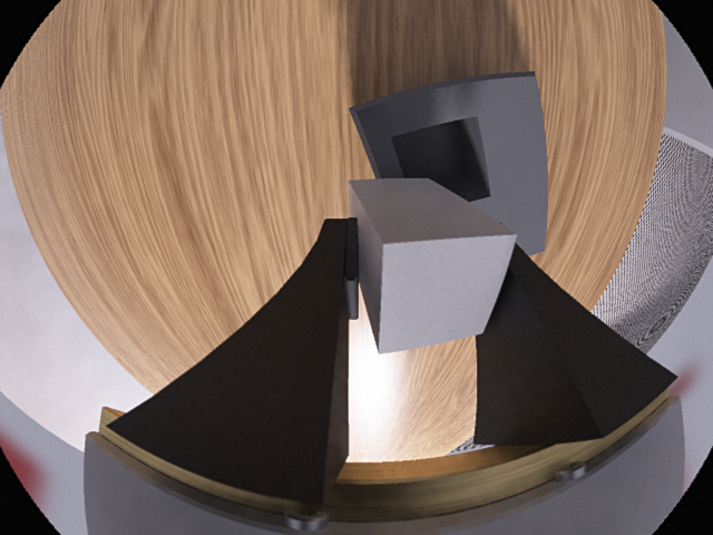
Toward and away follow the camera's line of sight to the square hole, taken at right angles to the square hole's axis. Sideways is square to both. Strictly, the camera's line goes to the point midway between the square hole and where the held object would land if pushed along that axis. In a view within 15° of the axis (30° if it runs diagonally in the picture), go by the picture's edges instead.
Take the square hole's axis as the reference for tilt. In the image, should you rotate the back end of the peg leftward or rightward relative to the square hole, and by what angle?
Leftward, 11°

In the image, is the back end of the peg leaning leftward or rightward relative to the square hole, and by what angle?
Rightward, 11°

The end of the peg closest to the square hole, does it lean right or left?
It leans left.

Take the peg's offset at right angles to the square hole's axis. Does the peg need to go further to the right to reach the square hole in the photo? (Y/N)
Y

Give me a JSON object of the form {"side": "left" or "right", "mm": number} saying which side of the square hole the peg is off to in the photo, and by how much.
{"side": "left", "mm": 20.5}

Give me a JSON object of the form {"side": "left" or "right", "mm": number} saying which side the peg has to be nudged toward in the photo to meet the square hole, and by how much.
{"side": "right", "mm": 20.5}

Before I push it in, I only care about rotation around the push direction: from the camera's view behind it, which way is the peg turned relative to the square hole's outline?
Clockwise

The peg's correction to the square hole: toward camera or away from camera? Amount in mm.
Toward camera, 2.7 mm.

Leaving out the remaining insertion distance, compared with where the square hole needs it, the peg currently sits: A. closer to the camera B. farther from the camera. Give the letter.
B
